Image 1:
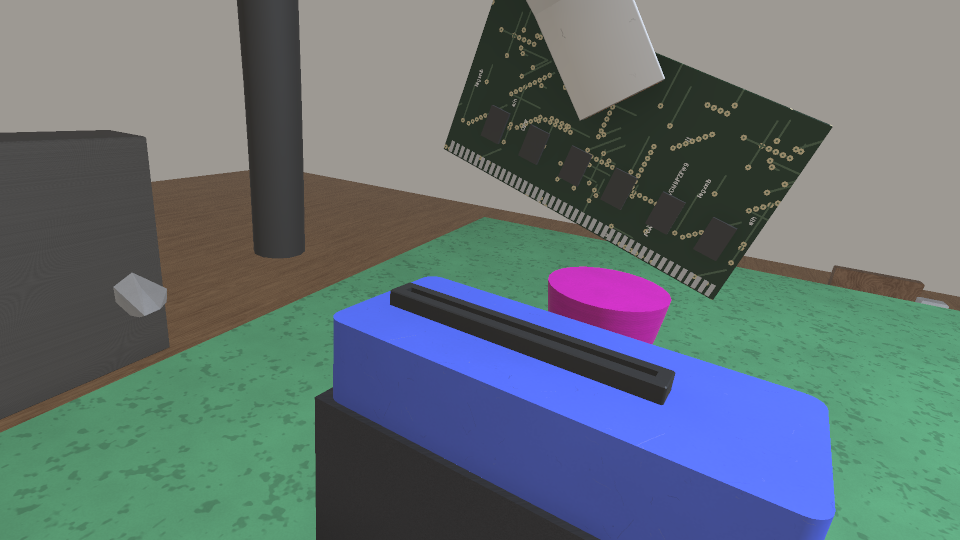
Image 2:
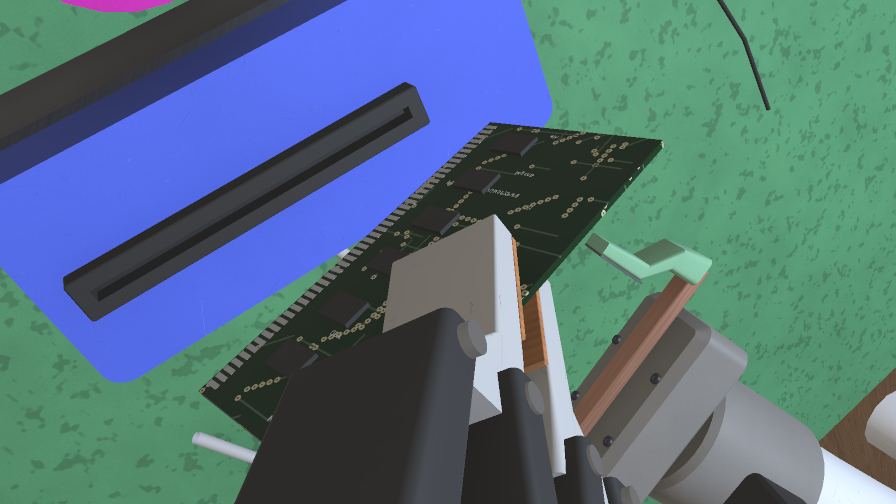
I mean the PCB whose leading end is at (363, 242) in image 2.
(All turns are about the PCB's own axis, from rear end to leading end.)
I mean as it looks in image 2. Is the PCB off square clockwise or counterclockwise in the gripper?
clockwise
